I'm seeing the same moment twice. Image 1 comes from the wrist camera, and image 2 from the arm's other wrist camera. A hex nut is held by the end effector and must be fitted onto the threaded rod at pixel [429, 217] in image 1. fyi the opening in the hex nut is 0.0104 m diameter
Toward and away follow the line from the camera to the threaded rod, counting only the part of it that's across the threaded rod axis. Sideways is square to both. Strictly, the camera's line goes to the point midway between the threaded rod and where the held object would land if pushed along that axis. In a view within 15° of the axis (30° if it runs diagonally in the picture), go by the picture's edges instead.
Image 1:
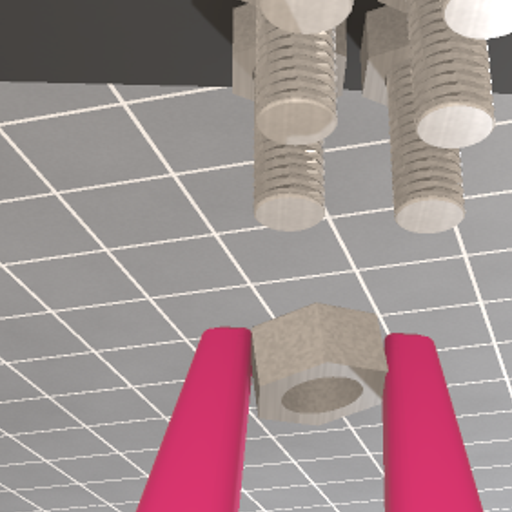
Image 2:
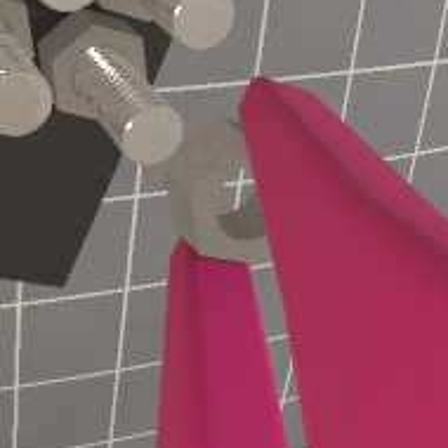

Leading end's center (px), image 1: (312, 336)
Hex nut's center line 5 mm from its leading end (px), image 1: (318, 370)
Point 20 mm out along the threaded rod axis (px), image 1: (439, 352)
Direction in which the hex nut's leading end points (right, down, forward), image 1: [-0.16, -0.84, 0.52]
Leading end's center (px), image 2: (223, 178)
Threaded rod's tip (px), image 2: (205, 19)
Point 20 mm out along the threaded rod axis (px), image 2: (274, 75)
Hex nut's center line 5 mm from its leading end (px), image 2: (240, 192)
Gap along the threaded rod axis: 0.0172 m
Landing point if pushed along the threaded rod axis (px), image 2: (171, 122)
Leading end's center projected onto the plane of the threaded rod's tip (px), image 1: (310, 221)

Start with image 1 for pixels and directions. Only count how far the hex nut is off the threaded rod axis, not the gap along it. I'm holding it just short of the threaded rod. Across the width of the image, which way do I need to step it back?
To the right.

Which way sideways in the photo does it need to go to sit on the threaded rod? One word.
right
